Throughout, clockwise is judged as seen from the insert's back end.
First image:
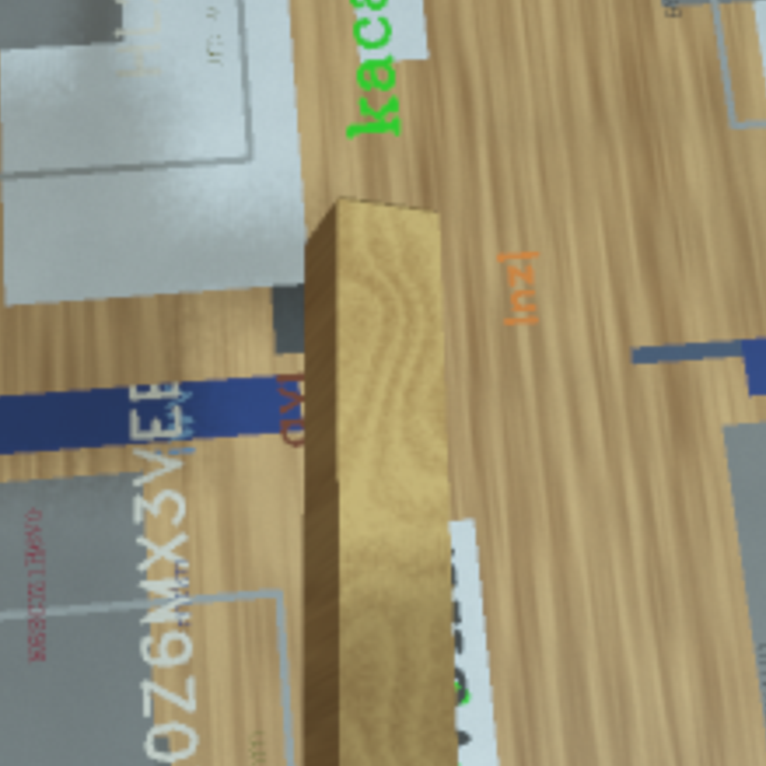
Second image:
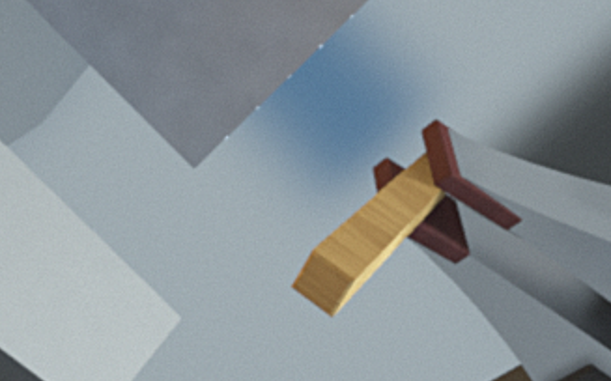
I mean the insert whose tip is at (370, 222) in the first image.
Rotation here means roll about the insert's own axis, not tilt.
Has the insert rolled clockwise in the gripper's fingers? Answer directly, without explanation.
Yes
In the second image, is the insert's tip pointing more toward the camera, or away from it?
Toward
